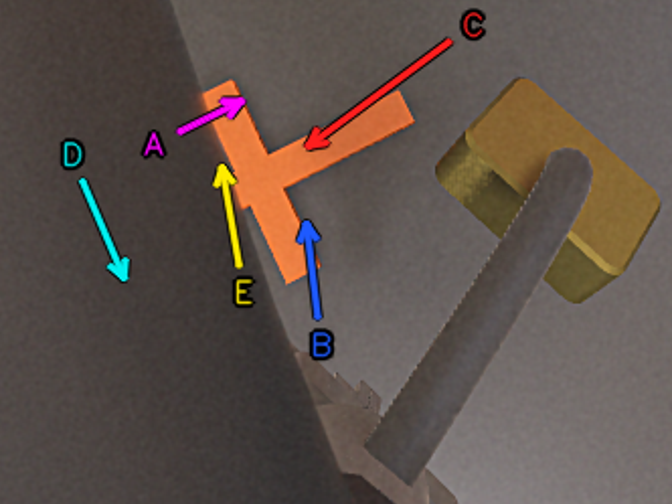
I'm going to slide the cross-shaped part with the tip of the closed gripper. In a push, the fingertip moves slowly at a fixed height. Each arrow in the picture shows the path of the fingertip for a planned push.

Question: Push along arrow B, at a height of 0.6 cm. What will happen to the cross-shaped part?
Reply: It slides, and turns counterclockwise by about 15° (seen from above).
